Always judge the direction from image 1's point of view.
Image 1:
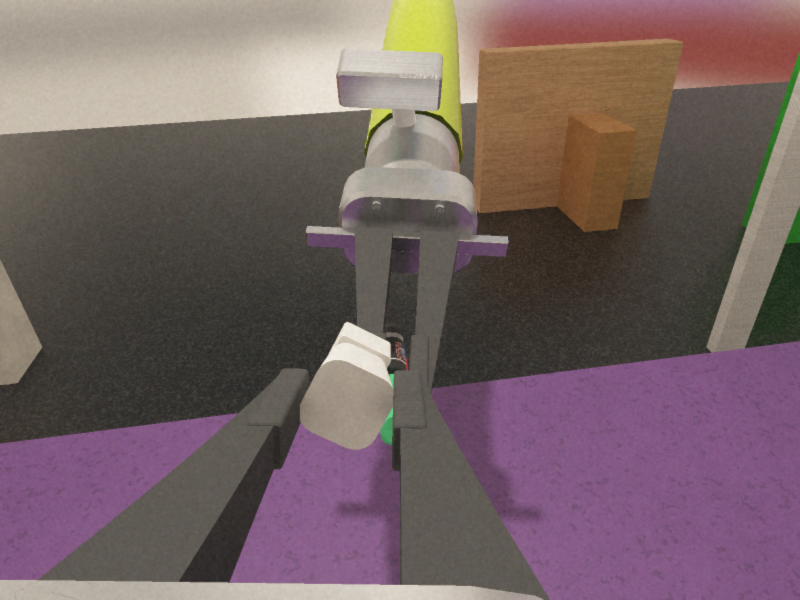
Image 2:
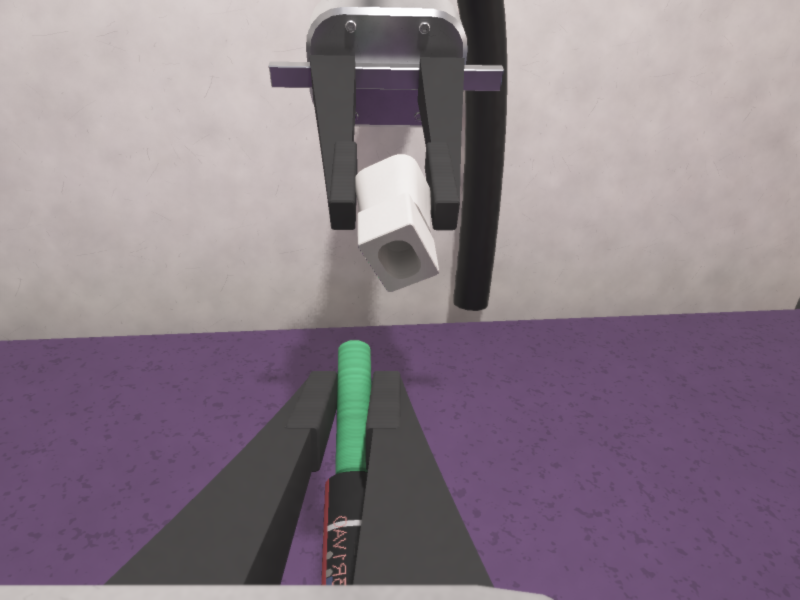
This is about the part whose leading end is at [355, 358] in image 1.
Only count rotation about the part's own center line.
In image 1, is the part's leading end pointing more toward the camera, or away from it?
Away

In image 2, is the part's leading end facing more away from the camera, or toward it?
Toward

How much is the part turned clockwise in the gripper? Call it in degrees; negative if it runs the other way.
27

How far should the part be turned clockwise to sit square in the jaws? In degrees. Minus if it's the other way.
-27
